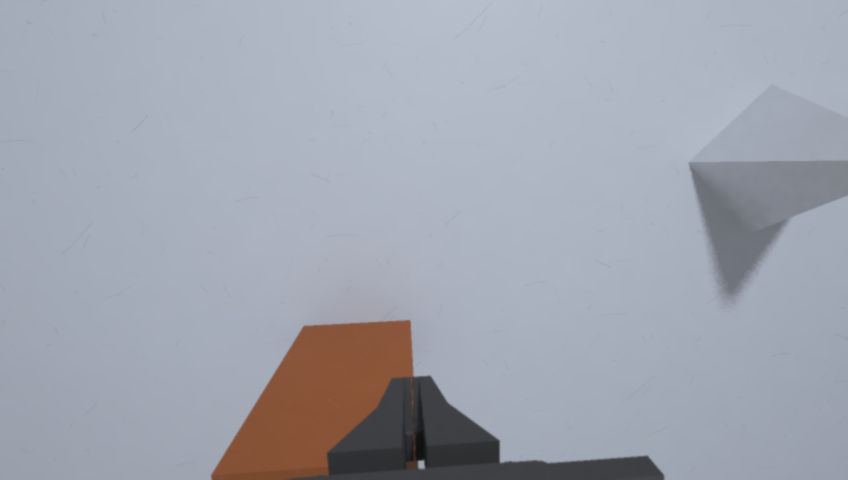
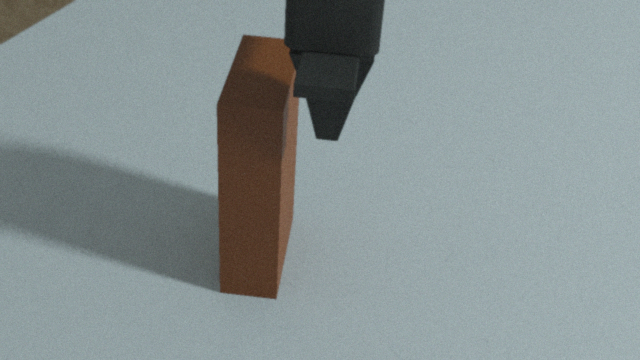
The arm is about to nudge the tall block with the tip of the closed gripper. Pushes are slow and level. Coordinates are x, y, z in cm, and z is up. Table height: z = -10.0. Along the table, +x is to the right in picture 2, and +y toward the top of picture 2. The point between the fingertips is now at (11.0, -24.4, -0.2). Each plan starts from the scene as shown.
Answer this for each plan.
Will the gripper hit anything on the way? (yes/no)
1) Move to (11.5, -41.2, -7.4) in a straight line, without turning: no
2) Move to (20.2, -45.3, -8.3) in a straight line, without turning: no
